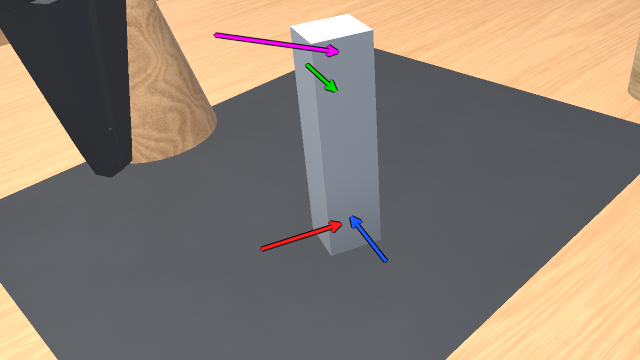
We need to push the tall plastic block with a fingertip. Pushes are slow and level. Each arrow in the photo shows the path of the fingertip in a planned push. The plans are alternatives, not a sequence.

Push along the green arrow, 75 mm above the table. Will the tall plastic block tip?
Yes.

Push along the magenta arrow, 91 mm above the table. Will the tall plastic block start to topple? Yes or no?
Yes
